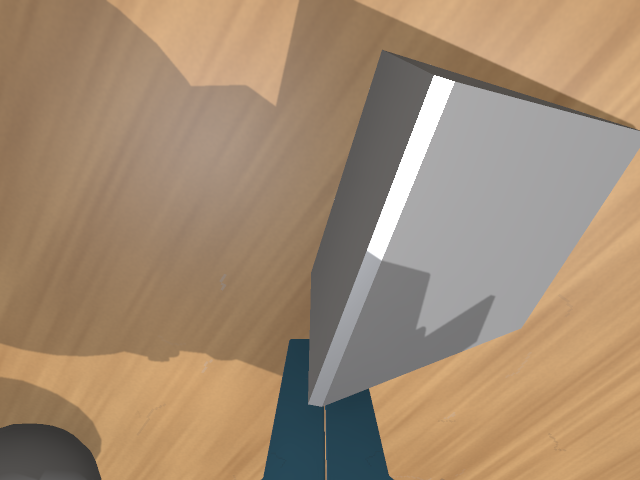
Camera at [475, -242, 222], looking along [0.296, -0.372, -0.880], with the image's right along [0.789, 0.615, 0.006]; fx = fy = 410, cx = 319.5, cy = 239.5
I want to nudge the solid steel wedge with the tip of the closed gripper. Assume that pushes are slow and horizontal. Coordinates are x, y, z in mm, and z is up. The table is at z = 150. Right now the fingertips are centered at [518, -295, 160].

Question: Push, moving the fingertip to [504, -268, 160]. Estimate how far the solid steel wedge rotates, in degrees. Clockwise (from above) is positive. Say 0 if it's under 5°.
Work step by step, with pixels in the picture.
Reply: The push goes from [324, 381] to [355, 262].
In the picture, it goes mostly up.
The center of mass is at [444, 225].
The push's line passes left of the center of mass.
Pushing up, left of the center of mass, turns it clockwise.
Answer: 22

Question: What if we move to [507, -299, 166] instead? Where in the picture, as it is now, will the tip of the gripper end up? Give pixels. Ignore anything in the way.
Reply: [270, 392]
